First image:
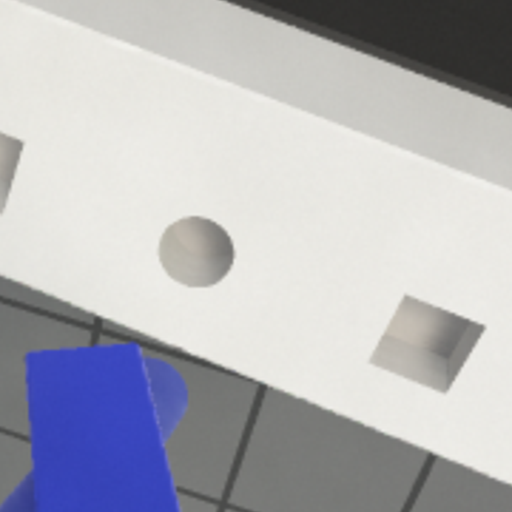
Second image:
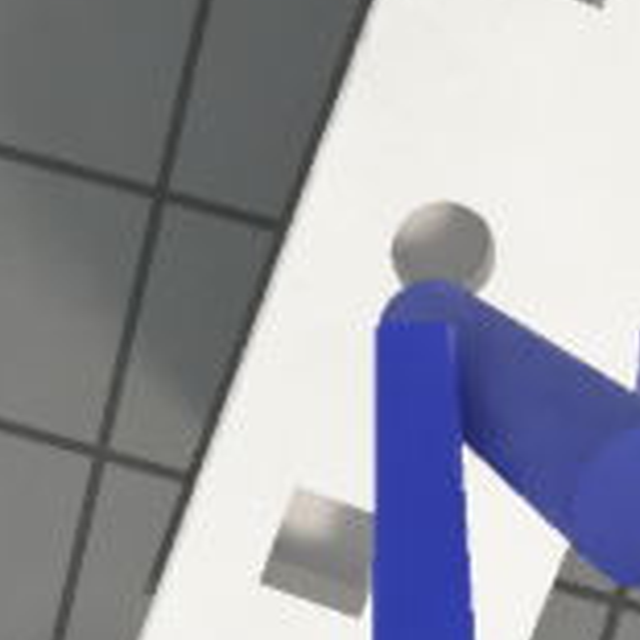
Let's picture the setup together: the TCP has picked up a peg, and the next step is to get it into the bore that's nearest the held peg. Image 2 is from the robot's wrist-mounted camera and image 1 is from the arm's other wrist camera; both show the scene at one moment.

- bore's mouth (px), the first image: (195, 252)
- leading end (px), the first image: (148, 395)
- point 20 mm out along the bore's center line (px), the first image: (168, 308)
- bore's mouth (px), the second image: (443, 253)
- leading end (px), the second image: (431, 335)
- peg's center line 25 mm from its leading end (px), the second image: (505, 391)
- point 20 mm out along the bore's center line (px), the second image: (450, 281)
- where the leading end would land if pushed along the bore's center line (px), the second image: (421, 268)
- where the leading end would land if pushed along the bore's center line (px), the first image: (206, 268)
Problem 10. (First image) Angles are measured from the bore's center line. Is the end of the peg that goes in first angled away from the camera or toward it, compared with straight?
away
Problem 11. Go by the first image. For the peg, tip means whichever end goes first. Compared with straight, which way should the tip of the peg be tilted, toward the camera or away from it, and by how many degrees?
Toward the camera, 10°
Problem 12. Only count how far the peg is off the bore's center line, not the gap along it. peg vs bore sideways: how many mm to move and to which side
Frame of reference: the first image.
2.5 mm, left
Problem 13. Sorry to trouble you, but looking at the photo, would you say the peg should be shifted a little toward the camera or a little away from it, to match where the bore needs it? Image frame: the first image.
toward
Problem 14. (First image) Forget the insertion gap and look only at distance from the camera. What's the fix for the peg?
Move it toward the camera.
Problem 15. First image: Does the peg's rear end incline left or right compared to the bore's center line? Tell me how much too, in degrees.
5° left
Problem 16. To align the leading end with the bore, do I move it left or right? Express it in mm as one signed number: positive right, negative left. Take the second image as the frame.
+2.4
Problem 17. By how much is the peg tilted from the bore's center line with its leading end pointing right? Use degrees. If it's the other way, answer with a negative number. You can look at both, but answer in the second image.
-11
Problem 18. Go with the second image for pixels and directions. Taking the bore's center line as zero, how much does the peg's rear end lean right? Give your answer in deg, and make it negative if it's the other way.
+11
